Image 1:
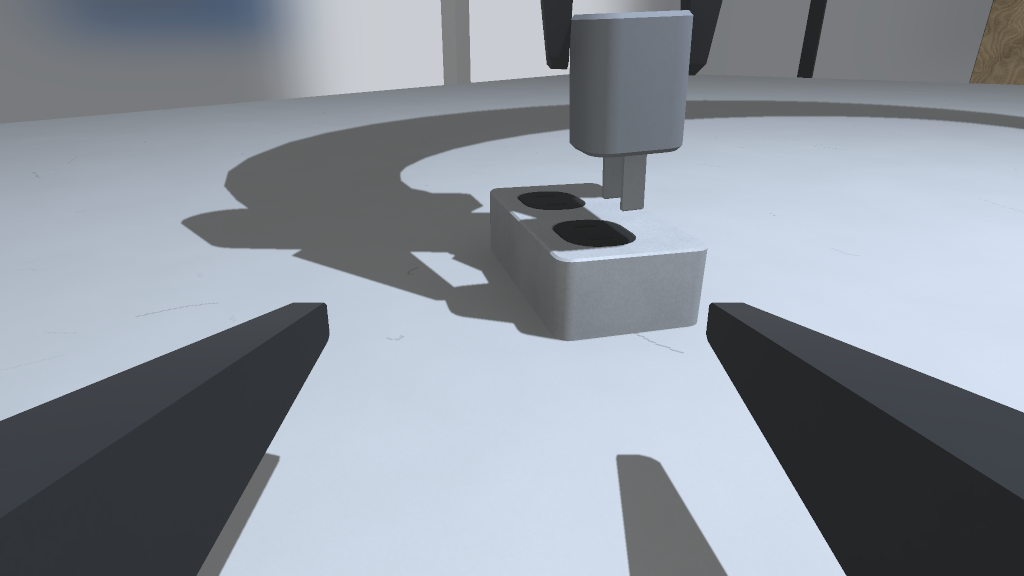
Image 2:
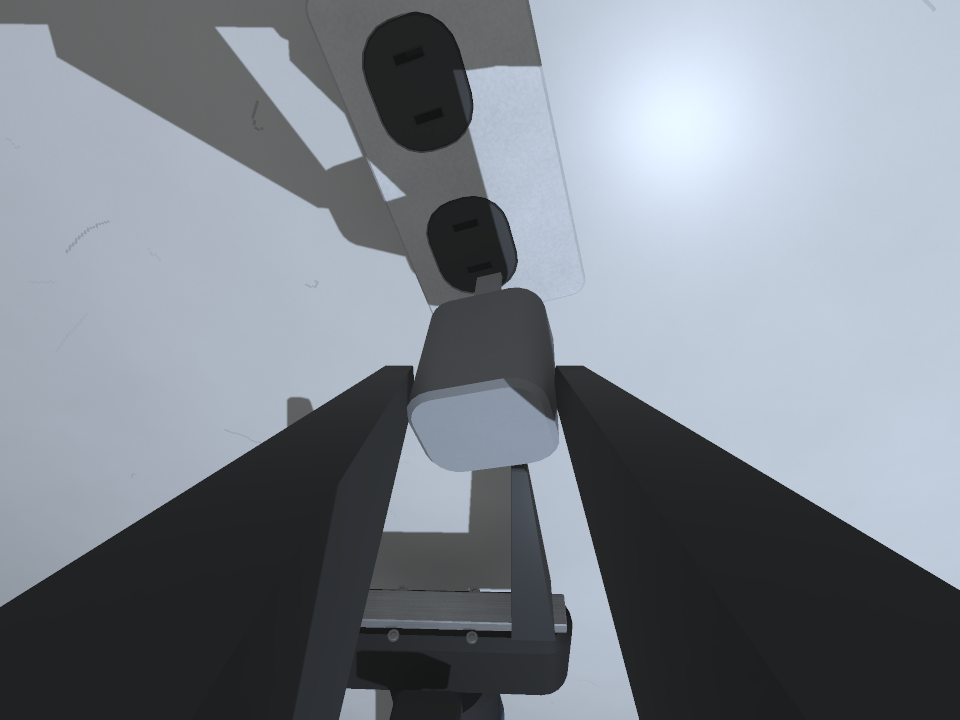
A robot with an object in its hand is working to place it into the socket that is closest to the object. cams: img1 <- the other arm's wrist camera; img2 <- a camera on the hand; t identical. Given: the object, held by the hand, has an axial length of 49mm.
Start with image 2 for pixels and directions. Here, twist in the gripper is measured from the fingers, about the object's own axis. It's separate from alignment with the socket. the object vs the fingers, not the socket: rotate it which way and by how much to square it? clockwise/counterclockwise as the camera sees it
clockwise, 17°

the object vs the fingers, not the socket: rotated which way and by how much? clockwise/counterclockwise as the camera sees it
counterclockwise, 17°

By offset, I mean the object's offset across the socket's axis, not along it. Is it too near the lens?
No

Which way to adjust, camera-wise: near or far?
Near.

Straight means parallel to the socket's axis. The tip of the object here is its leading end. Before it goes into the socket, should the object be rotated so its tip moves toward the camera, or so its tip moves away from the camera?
It should be rotated so its tip moves away from the camera.

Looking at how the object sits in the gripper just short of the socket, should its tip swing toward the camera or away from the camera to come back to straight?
Its tip should swing 2° away from the camera.

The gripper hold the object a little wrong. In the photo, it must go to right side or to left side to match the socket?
Left side

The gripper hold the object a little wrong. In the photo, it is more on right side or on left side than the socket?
Right side

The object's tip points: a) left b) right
b

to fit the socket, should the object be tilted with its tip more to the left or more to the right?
left
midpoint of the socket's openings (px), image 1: (592,231)
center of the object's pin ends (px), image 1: (622,203)
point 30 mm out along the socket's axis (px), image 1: (599,130)
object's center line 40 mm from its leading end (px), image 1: (628,50)
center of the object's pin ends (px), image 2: (496,297)
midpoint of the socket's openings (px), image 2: (472,247)
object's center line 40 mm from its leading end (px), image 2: (485,401)
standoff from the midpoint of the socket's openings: 11.1 mm
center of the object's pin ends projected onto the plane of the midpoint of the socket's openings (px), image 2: (497,277)
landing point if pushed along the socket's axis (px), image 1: (619,241)

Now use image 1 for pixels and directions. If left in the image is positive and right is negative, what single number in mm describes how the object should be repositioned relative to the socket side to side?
+7.8 mm

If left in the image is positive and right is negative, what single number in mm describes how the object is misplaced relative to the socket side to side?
-7.8 mm
